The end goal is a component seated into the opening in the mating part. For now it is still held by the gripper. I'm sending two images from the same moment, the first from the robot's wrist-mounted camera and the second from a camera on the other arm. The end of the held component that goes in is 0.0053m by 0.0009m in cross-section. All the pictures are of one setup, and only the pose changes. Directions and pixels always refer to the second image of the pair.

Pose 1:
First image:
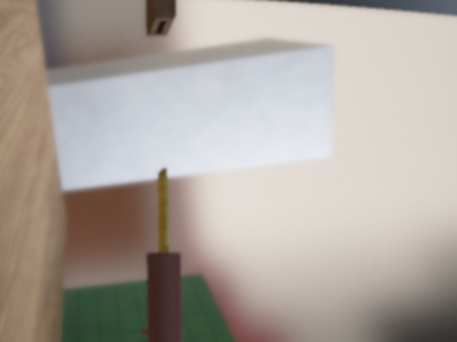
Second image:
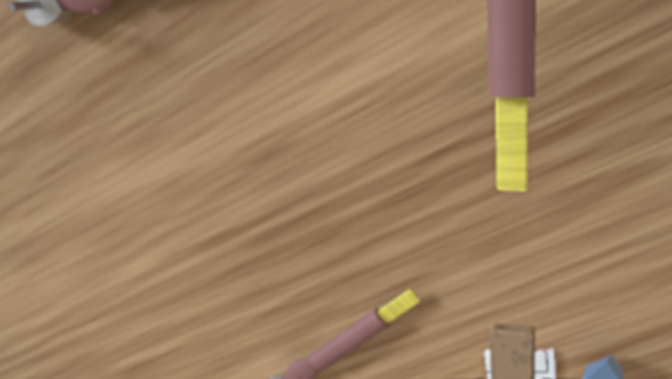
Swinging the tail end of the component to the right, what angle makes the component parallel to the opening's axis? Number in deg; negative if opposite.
0.0
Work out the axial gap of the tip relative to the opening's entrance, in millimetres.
26.1 mm

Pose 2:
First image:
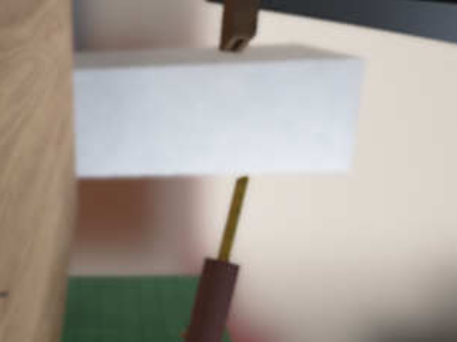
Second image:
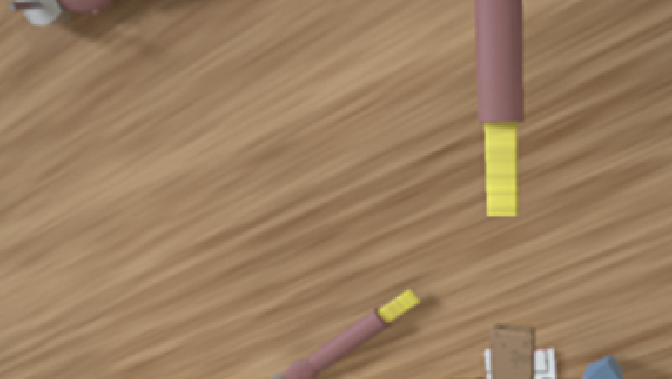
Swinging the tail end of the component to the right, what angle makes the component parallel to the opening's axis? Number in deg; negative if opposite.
0.6
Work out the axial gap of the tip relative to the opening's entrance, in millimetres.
22.4 mm

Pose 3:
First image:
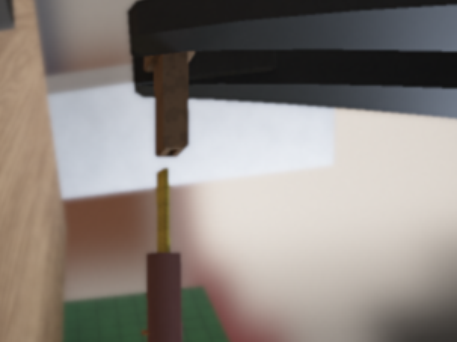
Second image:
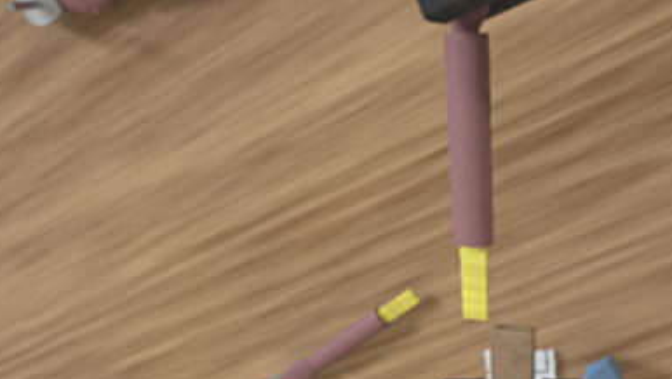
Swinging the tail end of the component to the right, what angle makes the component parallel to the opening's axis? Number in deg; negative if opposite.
0.0
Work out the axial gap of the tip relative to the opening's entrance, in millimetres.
1.5 mm

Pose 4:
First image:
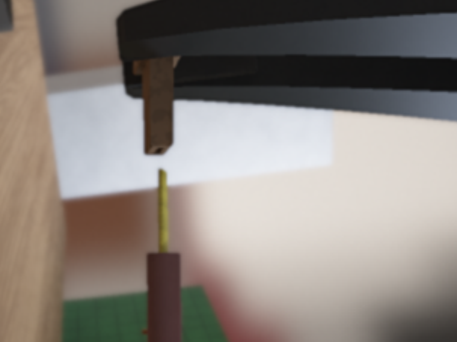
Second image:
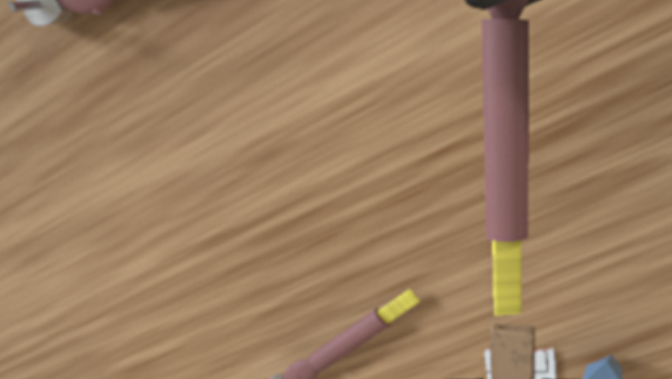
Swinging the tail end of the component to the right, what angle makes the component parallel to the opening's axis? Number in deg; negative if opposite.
0.0
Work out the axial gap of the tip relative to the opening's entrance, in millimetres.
3.2 mm

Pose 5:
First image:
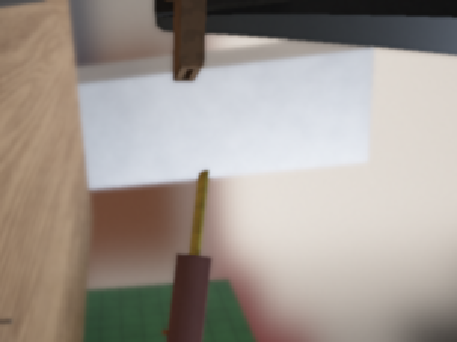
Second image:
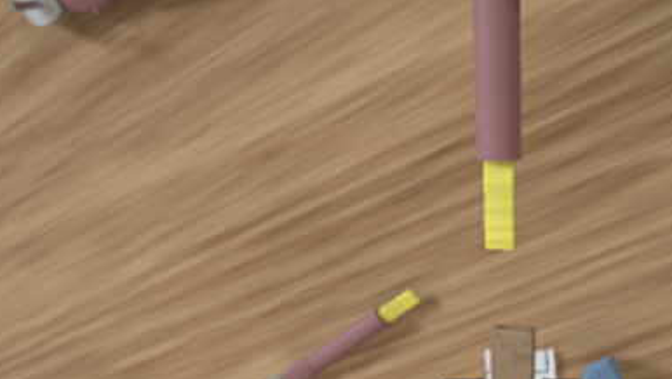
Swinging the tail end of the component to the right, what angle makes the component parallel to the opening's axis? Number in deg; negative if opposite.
0.1
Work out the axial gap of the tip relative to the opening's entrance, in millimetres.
16.6 mm
